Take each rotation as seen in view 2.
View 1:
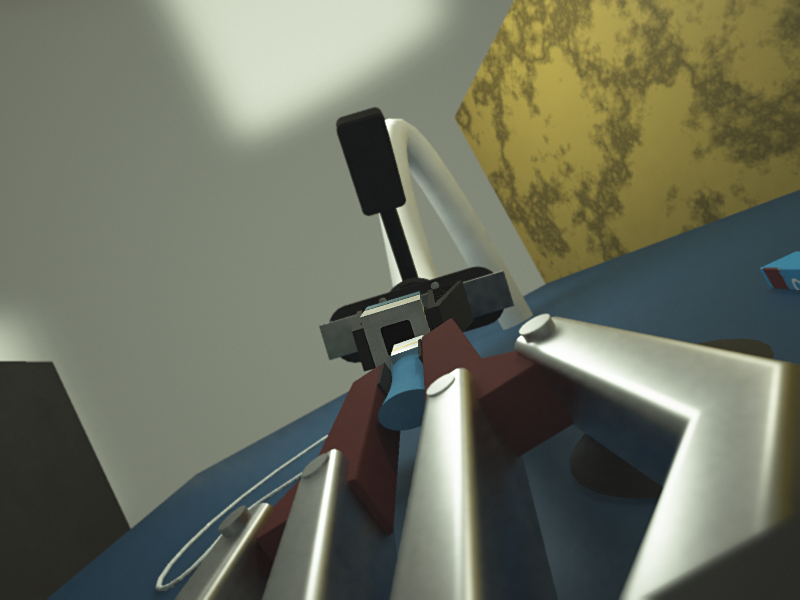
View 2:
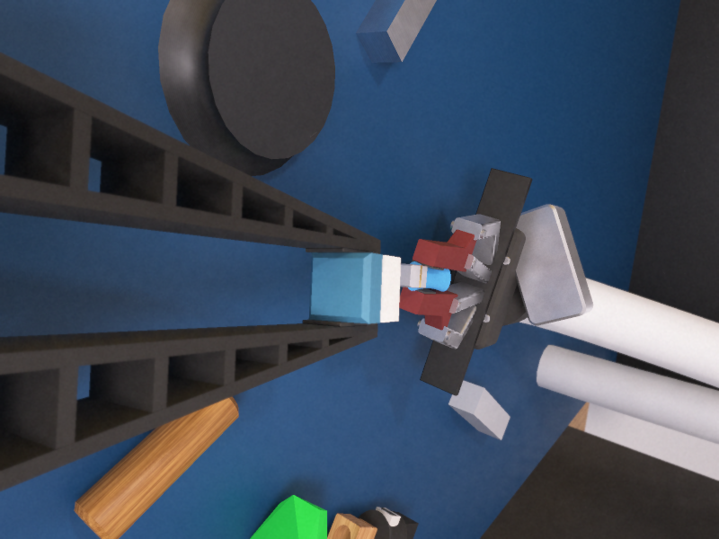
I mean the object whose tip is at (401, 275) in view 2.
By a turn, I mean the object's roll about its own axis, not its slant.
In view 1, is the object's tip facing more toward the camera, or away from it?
away
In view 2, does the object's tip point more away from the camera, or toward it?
toward
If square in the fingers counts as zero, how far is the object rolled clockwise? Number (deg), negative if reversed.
-14
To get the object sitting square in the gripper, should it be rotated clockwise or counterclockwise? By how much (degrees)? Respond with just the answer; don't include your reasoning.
14° clockwise
